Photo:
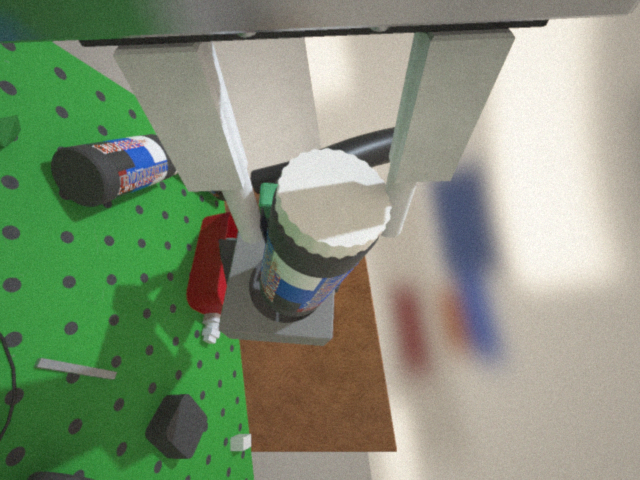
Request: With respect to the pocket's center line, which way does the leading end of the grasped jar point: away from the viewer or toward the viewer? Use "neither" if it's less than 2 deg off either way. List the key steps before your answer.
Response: Leading end at [293, 282]
50 mm back along its center line: [304, 259]
If it were straight, that would be at [296, 260]
The difference has a component of 1.6 px away from the viewer
At about 1.36 px/mm, that's 1.6 / 1.36 = 1.2 mm
Its back end leans asin(1.2 / 50) = 1° that way, so its leading end points toward the viewer
So: neither
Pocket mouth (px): [287, 284]
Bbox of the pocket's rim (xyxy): [248, 249, 324, 322]
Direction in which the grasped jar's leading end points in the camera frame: [-0.23, 0.44, 0.87]
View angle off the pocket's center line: 17 deg
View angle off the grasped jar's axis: 20 deg
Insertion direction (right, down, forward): [-0.11, 0.43, 0.90]
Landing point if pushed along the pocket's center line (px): [293, 284]
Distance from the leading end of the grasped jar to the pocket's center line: 5.2 mm
